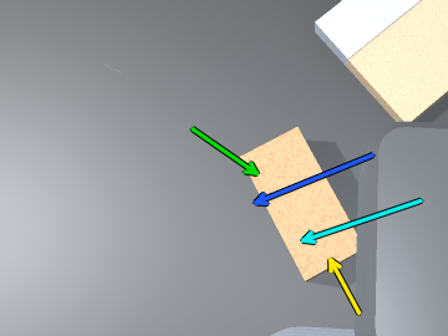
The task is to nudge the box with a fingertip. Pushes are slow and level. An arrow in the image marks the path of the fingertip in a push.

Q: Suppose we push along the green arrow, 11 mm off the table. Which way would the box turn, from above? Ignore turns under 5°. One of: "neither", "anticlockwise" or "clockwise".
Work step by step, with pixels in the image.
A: The push goes from [193, 129] to [256, 173].
In the image, it goes mostly right.
The center of mass is at [302, 205].
The push's line passes through the center of mass.
Pushing right, through the center of mass, slides it with almost no turn.
Answer: neither
